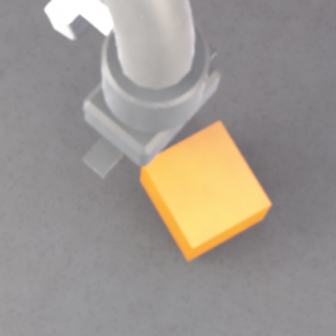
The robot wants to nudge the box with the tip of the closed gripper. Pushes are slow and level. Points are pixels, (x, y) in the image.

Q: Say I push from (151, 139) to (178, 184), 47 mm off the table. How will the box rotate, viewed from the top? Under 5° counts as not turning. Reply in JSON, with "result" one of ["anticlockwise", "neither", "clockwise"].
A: {"result": "anticlockwise"}

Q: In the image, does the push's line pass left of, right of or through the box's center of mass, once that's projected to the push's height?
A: Left of it

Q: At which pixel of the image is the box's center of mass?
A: (203, 192)

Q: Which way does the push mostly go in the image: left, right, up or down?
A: down
